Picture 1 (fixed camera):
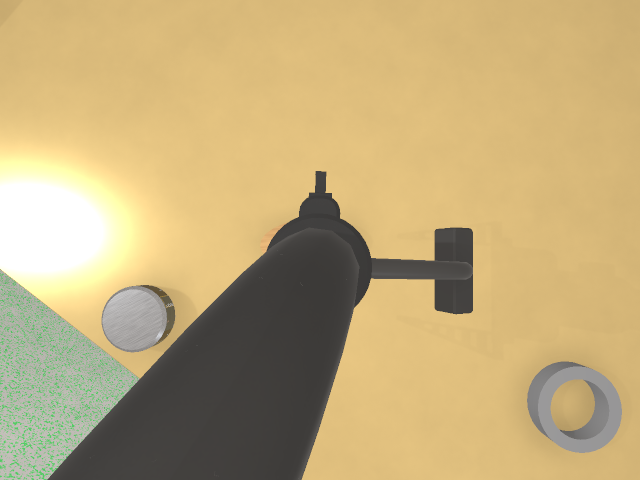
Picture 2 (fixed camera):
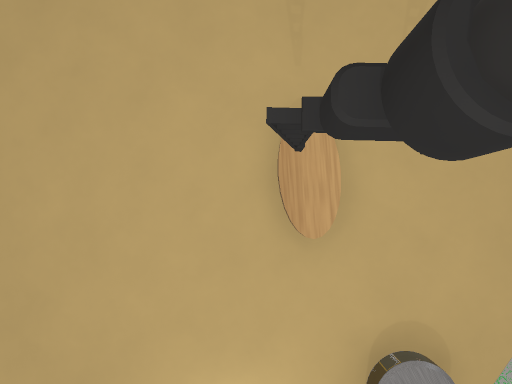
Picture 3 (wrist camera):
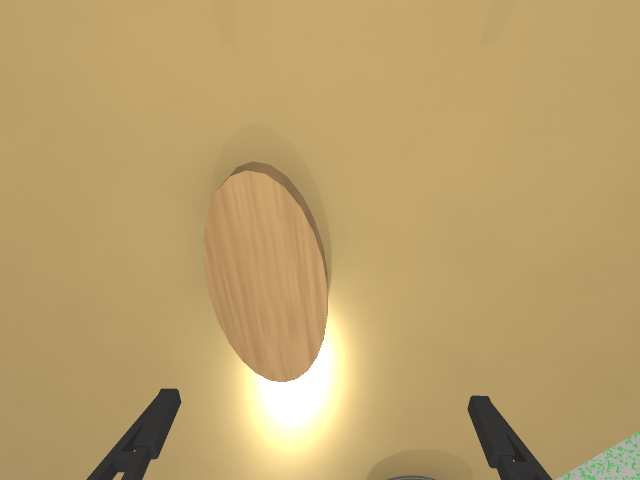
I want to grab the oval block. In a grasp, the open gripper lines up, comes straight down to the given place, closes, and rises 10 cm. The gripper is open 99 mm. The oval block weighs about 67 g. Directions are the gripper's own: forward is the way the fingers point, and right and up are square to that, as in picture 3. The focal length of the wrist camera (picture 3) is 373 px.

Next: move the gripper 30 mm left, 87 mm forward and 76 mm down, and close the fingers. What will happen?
A finger catches its edge, and pushes it aside.

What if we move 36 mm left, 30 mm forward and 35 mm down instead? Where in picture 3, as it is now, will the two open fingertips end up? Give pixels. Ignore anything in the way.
[138, 393] and [354, 398]

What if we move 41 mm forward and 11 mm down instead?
[216, 338] and [433, 343]

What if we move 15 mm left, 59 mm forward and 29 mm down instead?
[201, 340] and [391, 344]

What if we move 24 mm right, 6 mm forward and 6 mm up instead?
[251, 372] and [535, 379]

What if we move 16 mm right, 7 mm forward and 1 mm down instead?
[230, 381] and [504, 388]
